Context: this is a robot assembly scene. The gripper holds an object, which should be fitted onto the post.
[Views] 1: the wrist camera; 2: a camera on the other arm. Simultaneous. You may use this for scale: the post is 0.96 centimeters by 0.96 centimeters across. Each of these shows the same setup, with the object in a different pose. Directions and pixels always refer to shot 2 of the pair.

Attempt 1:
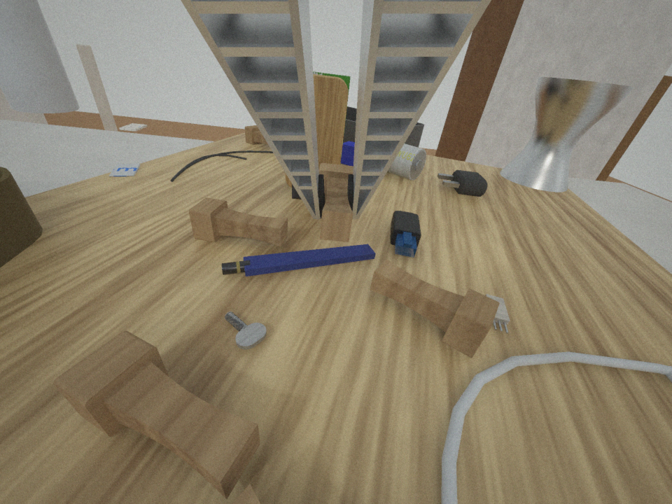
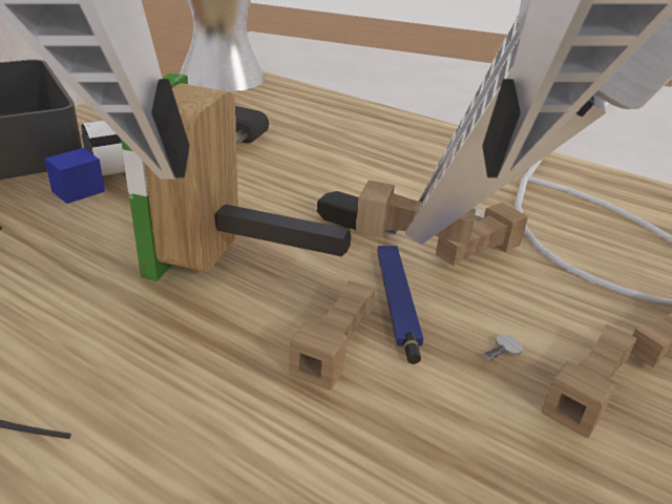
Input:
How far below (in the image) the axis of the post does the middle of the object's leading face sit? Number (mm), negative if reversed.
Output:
-18
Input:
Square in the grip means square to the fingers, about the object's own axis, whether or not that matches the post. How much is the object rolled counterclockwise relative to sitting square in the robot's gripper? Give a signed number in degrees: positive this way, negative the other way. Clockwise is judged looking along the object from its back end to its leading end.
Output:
-6
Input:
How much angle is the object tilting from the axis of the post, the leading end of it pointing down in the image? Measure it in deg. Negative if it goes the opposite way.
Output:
0
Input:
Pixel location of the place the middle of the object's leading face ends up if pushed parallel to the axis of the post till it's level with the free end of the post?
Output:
[361, 206]
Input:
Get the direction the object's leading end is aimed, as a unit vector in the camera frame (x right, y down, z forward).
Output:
[-0.96, -0.20, 0.20]

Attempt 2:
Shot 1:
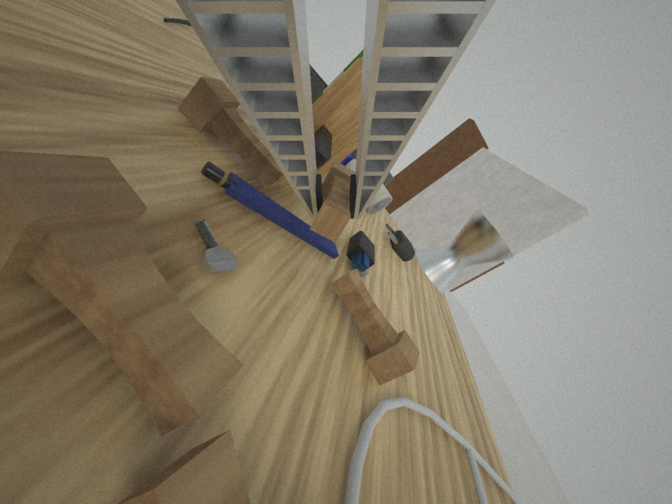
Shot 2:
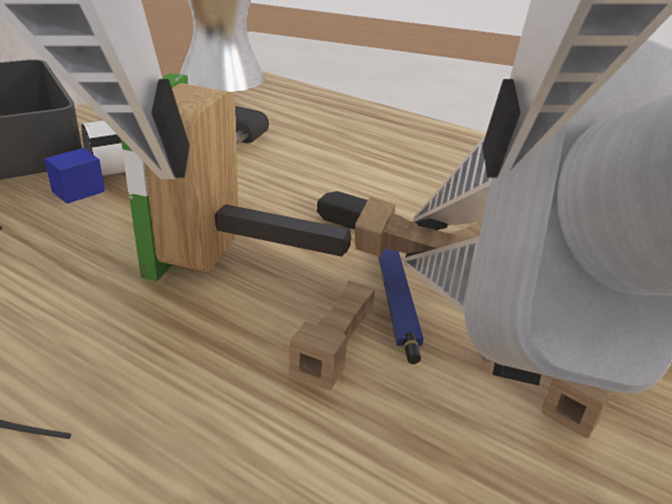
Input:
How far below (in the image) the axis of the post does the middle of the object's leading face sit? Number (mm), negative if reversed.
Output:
-11
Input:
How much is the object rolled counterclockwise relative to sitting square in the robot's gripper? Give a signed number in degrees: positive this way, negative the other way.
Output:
-27
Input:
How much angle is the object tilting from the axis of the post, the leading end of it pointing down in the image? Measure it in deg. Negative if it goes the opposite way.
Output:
-6
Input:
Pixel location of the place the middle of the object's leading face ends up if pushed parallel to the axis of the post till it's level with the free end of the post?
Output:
[359, 222]
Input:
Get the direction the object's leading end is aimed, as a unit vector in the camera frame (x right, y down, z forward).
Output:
[-0.92, -0.30, 0.26]

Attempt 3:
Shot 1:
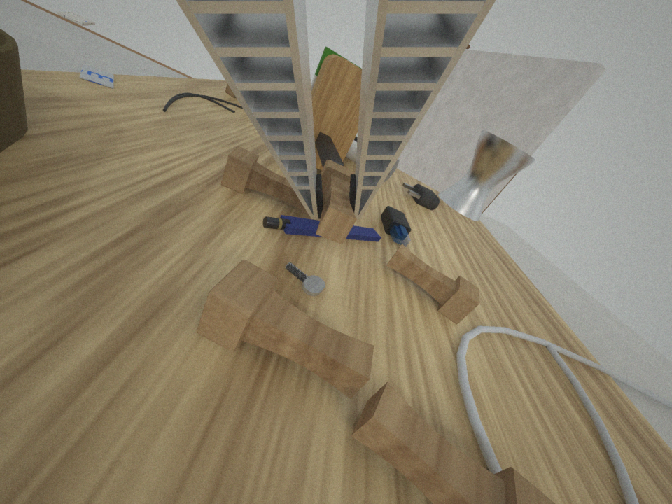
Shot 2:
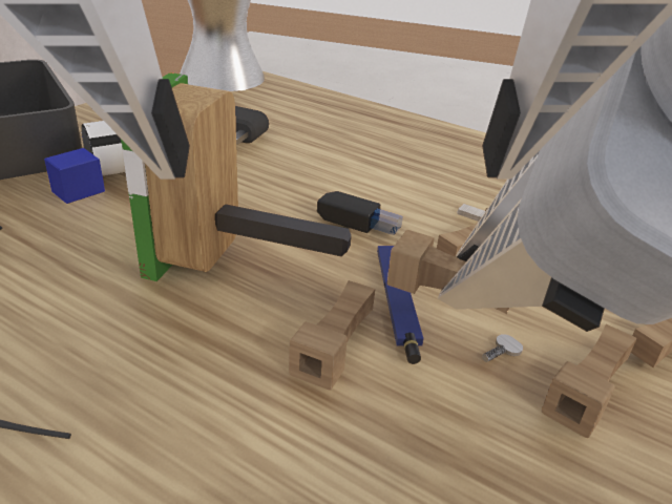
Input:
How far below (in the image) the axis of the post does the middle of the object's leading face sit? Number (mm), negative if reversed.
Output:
2
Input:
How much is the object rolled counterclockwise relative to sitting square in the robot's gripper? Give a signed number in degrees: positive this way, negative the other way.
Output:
-25
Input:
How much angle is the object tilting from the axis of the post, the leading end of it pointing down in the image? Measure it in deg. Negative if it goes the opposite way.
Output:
-6
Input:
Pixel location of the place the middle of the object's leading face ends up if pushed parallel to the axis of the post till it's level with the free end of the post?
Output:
[347, 246]
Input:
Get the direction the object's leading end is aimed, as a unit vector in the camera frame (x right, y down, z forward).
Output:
[-0.90, -0.29, 0.33]

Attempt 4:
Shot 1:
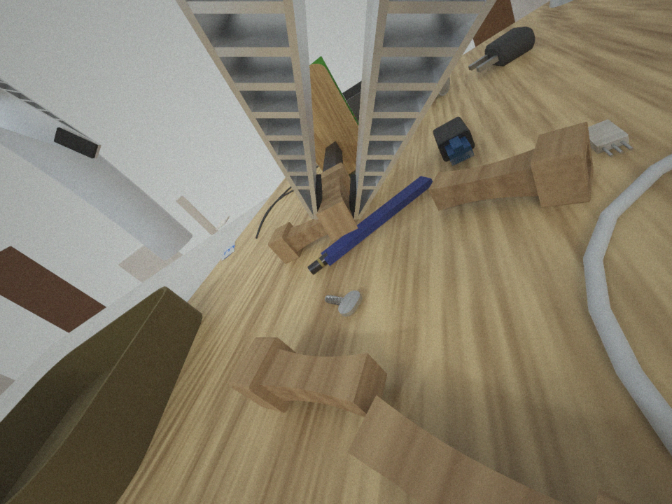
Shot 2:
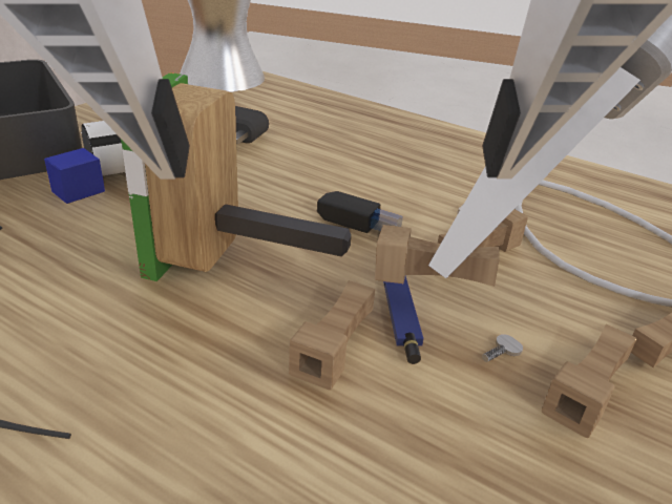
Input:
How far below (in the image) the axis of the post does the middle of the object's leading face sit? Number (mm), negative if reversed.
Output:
1
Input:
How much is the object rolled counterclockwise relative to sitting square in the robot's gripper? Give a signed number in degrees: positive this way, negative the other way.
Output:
28
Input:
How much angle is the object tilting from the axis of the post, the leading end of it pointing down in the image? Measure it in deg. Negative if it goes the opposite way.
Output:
5
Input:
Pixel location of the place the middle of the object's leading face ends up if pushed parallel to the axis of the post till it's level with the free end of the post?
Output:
[349, 245]
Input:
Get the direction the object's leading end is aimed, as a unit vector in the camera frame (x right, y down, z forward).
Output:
[-0.98, -0.12, 0.17]
